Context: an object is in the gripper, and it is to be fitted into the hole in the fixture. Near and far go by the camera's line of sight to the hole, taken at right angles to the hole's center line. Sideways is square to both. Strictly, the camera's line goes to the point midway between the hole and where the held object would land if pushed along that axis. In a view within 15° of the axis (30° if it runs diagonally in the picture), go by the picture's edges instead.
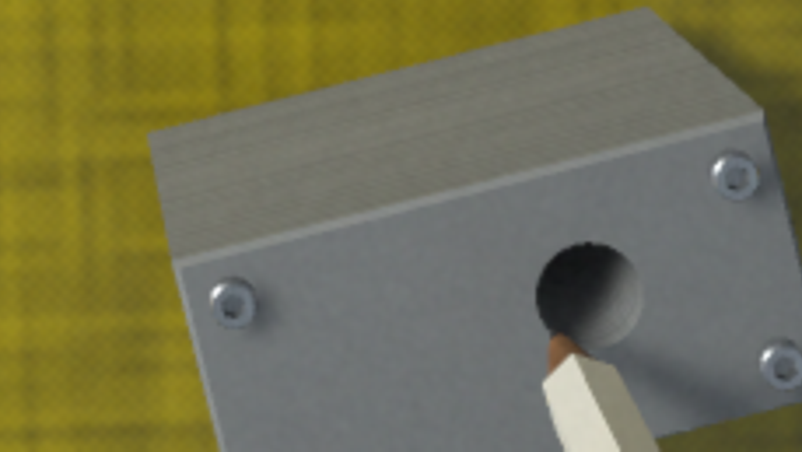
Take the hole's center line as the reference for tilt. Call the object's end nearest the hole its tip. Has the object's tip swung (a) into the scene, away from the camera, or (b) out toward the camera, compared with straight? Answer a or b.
a
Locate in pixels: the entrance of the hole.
(589, 296)
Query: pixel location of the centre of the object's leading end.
(554, 332)
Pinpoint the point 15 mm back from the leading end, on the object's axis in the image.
(586, 400)
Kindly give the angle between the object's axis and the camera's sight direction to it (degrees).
26°
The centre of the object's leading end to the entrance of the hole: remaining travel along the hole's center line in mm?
2.4 mm
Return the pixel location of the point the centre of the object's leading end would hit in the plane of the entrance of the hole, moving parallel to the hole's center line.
(547, 321)
